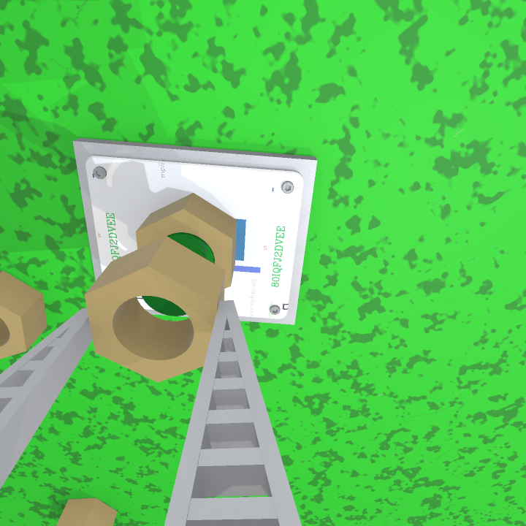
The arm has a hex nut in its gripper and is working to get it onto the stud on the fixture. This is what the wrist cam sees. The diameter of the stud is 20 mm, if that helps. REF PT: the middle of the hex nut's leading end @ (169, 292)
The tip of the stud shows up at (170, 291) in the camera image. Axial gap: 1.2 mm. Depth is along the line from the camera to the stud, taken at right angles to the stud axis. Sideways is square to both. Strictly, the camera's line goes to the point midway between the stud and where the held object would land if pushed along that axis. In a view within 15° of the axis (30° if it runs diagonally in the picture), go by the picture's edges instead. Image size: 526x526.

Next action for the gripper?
It's lined up and straight, so guide it straight on.
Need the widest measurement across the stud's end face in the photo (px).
62
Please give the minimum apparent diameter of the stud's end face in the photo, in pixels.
50
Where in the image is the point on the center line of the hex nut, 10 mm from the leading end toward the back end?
(160, 313)
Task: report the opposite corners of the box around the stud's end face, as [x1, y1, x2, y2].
[140, 264, 201, 315]
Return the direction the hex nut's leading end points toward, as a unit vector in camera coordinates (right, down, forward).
[0.02, -0.47, 0.88]
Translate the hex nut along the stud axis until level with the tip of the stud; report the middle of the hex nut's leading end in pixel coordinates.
(170, 290)
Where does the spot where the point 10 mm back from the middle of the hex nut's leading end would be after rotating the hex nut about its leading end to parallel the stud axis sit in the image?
(160, 313)
